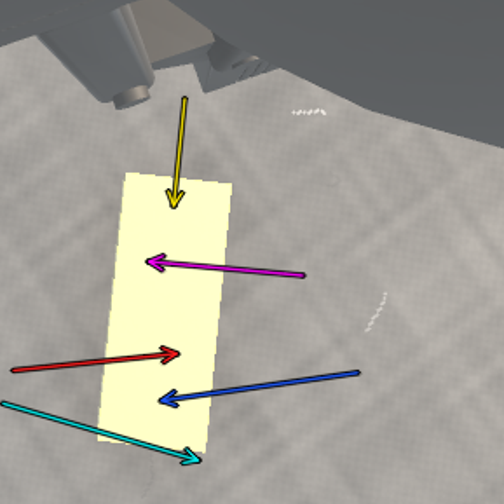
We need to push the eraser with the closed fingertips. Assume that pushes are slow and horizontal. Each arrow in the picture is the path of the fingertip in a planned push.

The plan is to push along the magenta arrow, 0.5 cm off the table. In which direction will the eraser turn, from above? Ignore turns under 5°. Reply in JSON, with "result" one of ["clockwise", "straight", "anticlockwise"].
{"result": "anticlockwise"}
